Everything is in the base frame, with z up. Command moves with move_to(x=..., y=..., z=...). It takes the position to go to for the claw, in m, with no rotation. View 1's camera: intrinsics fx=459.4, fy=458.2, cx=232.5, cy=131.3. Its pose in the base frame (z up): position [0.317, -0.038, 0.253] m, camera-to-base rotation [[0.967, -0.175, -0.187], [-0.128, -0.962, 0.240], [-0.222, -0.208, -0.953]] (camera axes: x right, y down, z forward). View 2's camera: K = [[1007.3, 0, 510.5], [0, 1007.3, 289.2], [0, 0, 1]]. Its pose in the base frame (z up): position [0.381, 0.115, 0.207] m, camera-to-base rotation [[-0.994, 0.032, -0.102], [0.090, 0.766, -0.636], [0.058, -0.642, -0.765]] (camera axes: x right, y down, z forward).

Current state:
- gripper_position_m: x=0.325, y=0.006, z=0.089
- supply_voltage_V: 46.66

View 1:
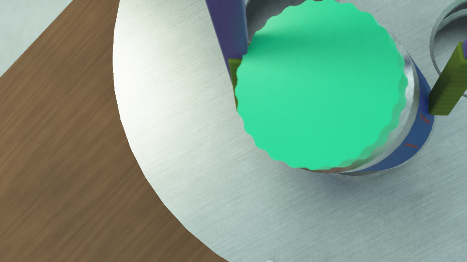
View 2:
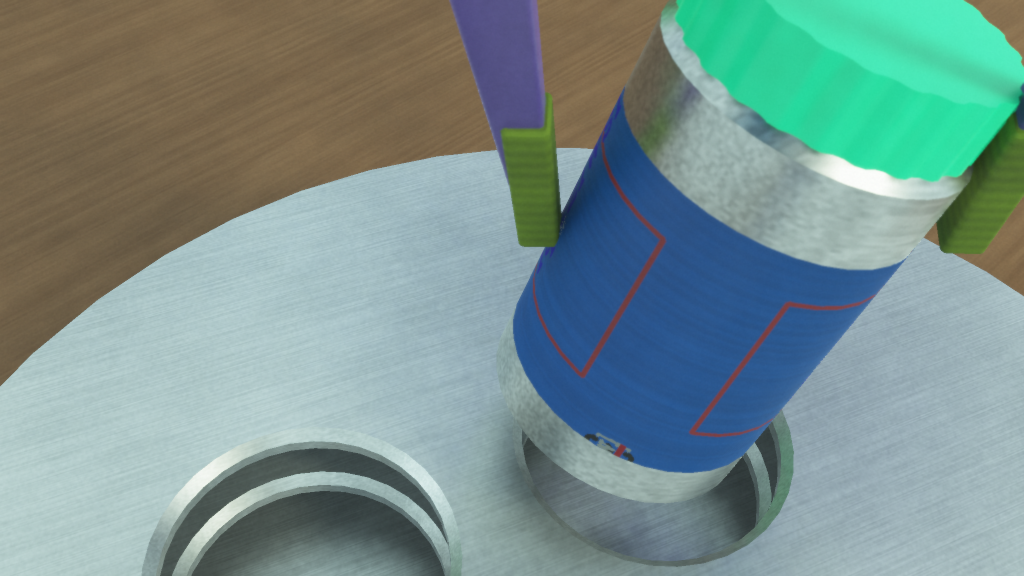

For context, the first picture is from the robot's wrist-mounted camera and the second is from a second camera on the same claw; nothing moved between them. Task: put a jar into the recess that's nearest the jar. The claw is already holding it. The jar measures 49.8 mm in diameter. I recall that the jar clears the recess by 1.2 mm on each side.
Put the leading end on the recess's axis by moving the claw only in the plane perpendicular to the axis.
move_to(x=0.316, y=0.008, z=0.089)
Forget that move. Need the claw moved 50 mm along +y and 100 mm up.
move_to(x=0.325, y=0.056, z=0.189)
